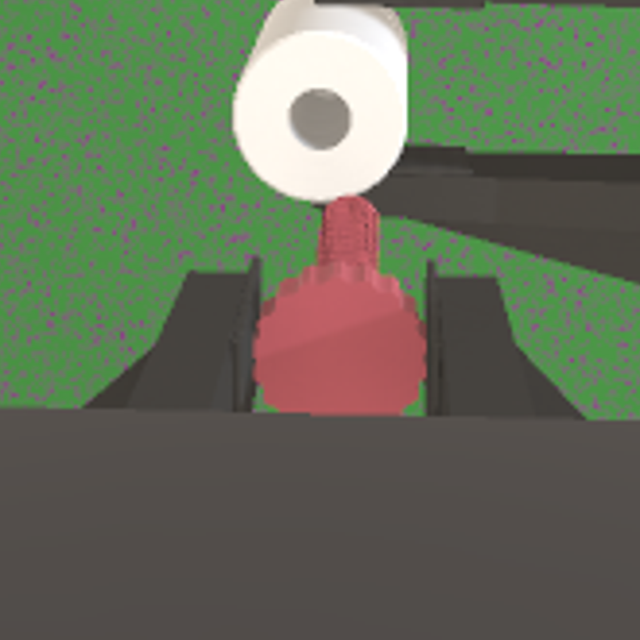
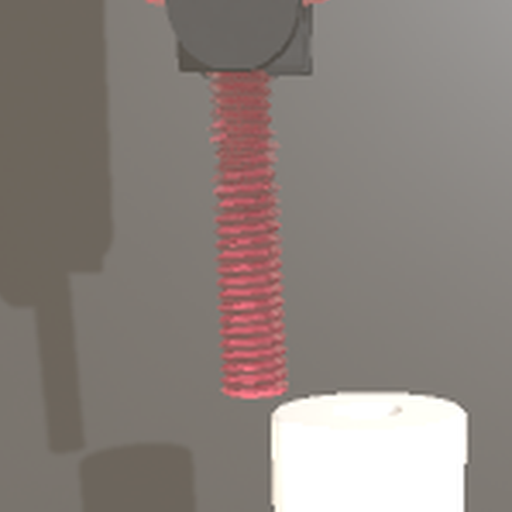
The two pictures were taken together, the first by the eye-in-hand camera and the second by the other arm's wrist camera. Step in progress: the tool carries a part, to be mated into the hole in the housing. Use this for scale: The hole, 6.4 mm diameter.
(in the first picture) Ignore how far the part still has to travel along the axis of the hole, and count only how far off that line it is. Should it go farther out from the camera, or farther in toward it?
Farther in toward the camera, 9.4 mm.
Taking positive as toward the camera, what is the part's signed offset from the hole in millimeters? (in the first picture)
-9.4 mm
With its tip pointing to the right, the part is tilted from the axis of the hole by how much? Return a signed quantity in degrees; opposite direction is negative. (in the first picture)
-0.6
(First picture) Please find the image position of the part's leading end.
(350, 221)
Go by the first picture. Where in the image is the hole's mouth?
(319, 119)
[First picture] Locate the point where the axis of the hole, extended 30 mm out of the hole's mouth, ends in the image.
(300, 212)
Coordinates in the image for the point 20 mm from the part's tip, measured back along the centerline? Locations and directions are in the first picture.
(344, 292)
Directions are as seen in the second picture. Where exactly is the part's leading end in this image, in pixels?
(255, 391)
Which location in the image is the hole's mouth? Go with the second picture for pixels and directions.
(367, 410)
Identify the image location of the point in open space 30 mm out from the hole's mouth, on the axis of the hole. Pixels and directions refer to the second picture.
(364, 49)
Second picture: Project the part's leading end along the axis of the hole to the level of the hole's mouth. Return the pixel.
(256, 418)
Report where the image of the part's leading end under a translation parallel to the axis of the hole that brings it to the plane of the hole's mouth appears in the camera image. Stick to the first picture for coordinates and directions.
(351, 213)
